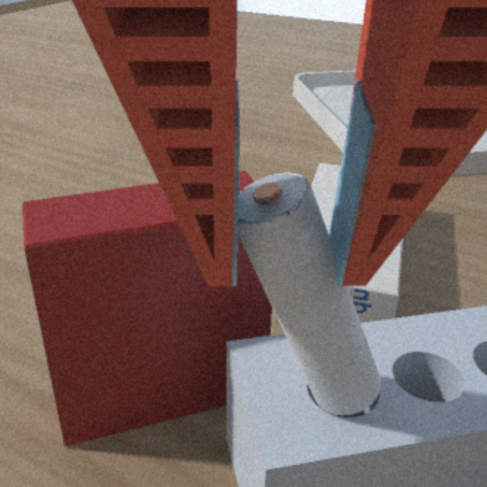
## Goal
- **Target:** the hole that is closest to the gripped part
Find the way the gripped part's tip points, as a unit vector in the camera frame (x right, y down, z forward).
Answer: [0.37, 0.78, 0.51]

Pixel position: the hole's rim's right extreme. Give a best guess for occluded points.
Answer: (379, 396)

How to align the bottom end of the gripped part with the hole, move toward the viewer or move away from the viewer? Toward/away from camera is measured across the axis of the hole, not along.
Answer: away

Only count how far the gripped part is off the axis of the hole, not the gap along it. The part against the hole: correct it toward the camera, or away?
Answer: away

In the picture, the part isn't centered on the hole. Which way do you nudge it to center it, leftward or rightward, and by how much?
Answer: Leftward, 0.8 mm

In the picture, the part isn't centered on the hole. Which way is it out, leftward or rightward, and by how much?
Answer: Rightward, 0.8 mm

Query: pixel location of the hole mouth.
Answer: (342, 389)

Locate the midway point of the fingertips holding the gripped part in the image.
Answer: (284, 260)

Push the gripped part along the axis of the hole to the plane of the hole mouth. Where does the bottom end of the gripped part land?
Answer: (345, 395)

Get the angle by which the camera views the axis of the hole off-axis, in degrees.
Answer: 45°

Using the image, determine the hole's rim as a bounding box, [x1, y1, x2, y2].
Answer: [307, 363, 379, 417]

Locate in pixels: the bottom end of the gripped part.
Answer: (346, 386)

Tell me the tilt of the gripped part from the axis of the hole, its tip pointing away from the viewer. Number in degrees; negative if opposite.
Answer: 10

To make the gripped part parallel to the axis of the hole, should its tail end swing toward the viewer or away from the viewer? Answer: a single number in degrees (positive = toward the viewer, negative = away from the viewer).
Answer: -10

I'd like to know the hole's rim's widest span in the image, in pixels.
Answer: 73 px

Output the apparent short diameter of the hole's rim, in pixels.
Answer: 52 px

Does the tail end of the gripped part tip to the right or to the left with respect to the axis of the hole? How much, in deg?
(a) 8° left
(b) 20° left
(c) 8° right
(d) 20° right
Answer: b

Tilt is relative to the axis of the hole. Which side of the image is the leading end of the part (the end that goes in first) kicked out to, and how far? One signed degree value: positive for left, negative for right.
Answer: -20°
